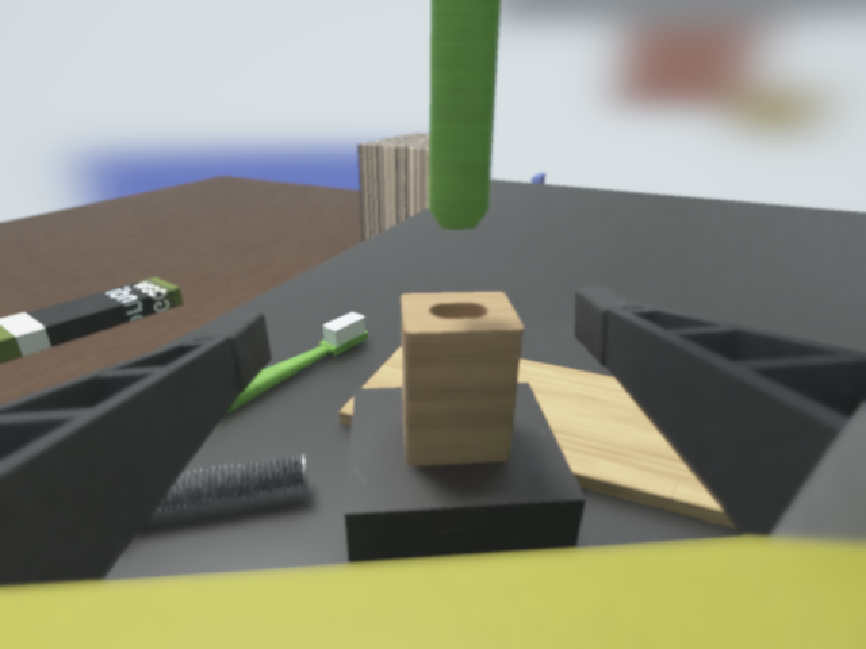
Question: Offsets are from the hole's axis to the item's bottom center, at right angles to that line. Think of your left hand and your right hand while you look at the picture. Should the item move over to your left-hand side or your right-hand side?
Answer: It should move over to the right-hand side.
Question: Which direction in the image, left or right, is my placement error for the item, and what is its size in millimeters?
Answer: Left, 0.9 mm
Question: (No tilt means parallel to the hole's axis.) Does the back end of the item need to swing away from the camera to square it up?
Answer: No
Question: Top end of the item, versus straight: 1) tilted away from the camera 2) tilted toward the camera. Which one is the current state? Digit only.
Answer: 1
